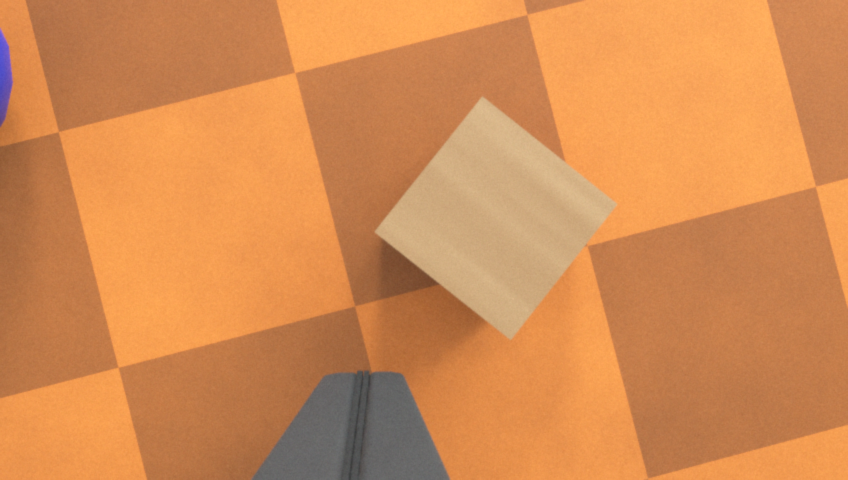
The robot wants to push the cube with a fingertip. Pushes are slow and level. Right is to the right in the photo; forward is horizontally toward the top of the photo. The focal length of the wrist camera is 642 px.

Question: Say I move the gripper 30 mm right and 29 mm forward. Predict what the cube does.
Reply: It slides, and turns counterclockwise by about 40° (seen from above).
